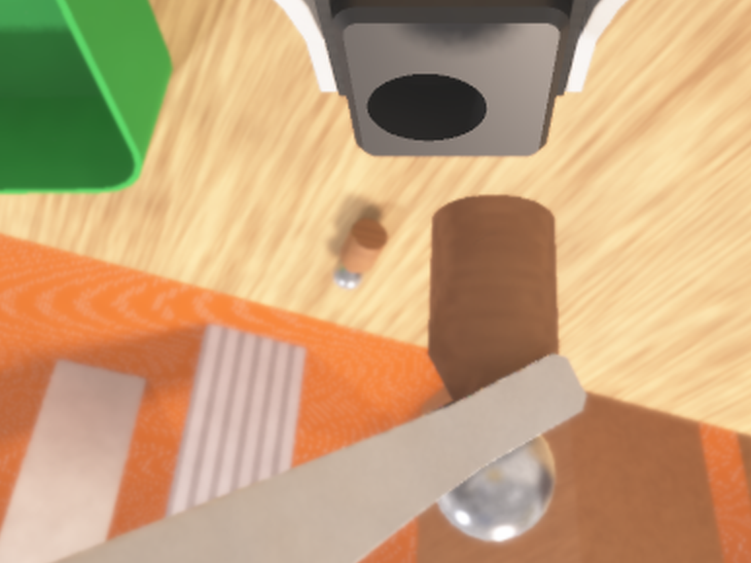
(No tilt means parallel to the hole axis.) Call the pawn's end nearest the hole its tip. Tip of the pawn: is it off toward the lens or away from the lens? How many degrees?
Toward the lens, 3°
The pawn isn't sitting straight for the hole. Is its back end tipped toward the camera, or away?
Away
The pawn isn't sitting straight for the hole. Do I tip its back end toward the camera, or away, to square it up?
Toward
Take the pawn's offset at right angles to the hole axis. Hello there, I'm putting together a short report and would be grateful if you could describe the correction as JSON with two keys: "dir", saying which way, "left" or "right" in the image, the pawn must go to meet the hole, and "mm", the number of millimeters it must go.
{"dir": "left", "mm": 11}
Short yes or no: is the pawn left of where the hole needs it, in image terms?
No
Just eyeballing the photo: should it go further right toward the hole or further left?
It should go further left.
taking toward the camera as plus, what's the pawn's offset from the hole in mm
+5 mm
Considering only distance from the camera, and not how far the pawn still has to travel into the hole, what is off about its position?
It is too close to the camera
